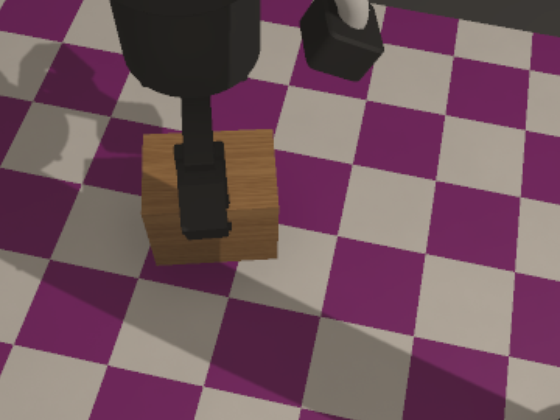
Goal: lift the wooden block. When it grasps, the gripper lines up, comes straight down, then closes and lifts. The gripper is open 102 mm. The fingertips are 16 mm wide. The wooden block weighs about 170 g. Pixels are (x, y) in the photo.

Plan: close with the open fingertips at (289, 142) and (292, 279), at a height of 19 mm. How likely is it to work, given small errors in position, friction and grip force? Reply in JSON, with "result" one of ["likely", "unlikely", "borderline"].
{"result": "borderline"}
